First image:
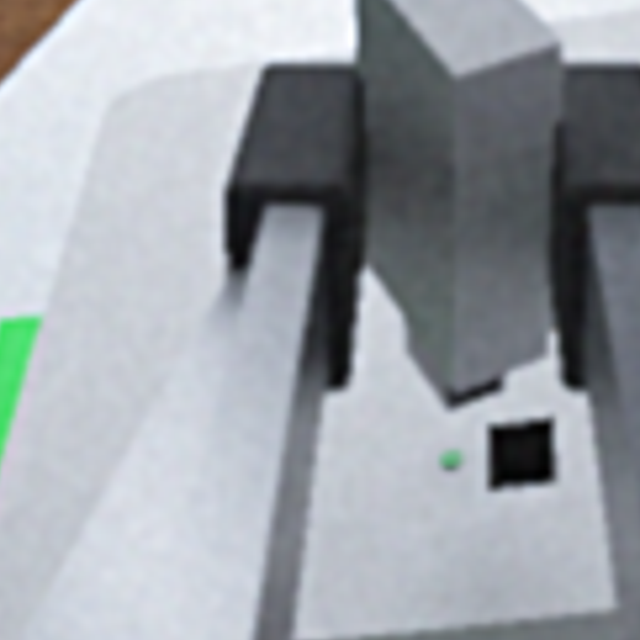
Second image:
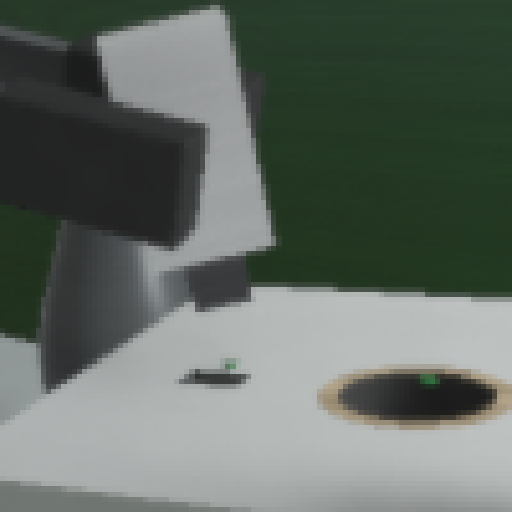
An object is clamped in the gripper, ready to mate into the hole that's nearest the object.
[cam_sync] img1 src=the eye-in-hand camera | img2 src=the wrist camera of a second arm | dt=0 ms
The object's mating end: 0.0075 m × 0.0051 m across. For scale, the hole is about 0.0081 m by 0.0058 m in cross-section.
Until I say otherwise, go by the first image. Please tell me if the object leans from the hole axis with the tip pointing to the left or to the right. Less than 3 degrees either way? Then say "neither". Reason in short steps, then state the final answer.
Tip at (454, 372)
30 mm back along its center line: (453, 71)
If it were straight, that would be at (380, 49)
The difference has a component of 66.6 px to the right
At about 14.48 px/mm, that's 66.6 / 14.48 = 4.6 mm
Its rear end leans asin(4.6 / 30) = 9° that way, so its tip points to the left
Final answer: Left
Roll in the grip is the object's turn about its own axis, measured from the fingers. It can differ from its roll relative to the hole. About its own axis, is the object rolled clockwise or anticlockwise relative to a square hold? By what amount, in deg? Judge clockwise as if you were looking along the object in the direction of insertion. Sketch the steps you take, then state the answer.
Across its tip, its midline runs from (425, 383) to (483, 361)
Square in the fingers, that would run from (421, 372) to (487, 372)
So it's rolled about 27° anticlockwise
Final answer: 27 degrees anticlockwise
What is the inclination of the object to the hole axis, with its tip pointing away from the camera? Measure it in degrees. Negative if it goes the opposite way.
+8
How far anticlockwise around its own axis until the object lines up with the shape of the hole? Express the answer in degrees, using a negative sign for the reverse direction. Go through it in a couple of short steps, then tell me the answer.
Across its tip, its midline runs from (425, 383) to (483, 361)
Matched to the hole, that would run from (421, 372) to (487, 372)
So it's rolled about 28° anticlockwise
Final answer: -28
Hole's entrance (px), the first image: (521, 453)
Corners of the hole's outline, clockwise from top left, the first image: (486, 424), (555, 415), (557, 483), (486, 492)
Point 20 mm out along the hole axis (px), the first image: (480, 261)
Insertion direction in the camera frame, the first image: [0.16, 0.86, 0.48]
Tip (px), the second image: (222, 300)
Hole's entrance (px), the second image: (214, 378)
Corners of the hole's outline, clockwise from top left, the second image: (176, 382), (194, 369), (252, 374), (236, 387)
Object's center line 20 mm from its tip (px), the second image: (189, 155)
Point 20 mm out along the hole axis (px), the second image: (207, 226)
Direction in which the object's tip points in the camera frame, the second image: [0.22, 0.92, 0.33]
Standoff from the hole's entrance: 9.4 mm
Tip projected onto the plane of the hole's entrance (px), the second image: (225, 369)
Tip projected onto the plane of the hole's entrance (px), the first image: (474, 459)
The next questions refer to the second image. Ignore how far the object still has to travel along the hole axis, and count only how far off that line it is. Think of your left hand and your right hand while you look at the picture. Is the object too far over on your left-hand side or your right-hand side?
It's too far over on the right-hand side.
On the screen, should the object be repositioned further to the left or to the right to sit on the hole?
It should be repositioned further to the left.
